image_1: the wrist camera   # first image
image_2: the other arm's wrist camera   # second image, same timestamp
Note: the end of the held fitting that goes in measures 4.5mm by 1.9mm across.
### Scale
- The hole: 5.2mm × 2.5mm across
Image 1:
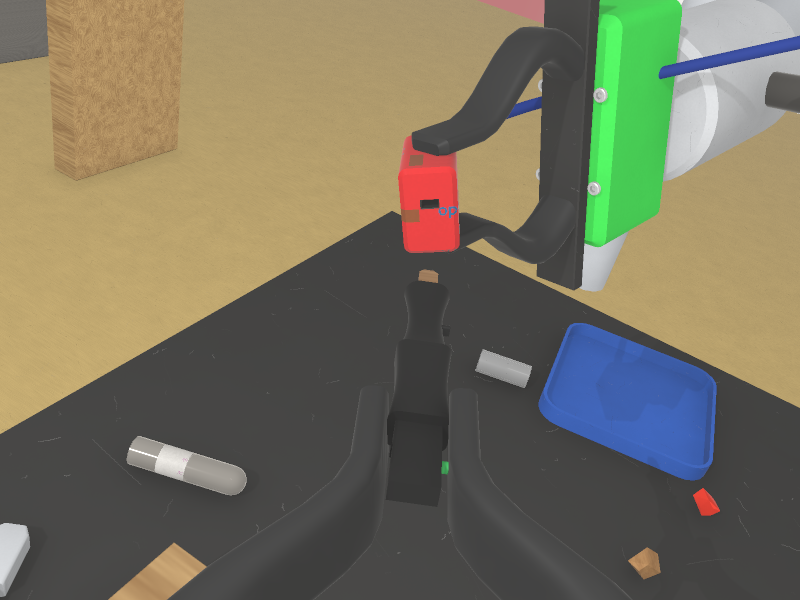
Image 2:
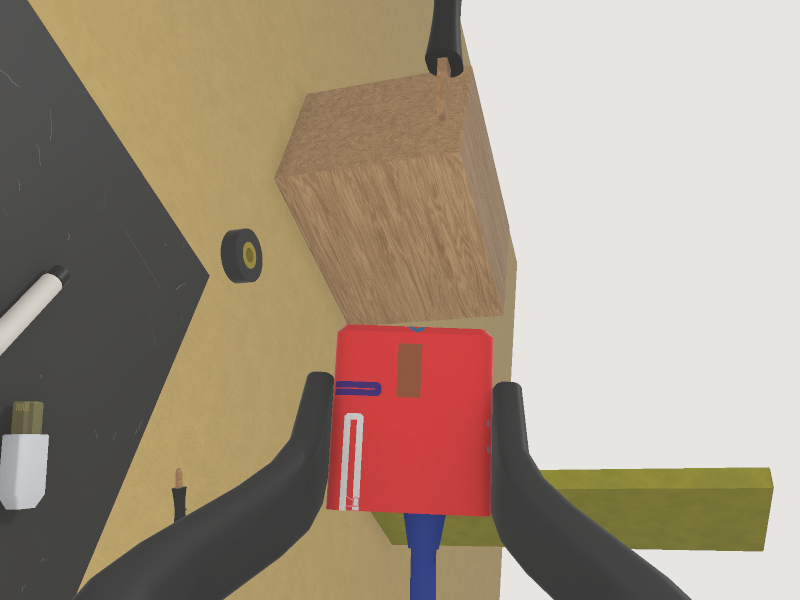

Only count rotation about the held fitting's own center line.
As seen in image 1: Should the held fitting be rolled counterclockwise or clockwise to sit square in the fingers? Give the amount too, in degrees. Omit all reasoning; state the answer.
Counterclockwise, 7°
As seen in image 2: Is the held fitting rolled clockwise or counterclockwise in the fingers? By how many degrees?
Counterclockwise, 7°
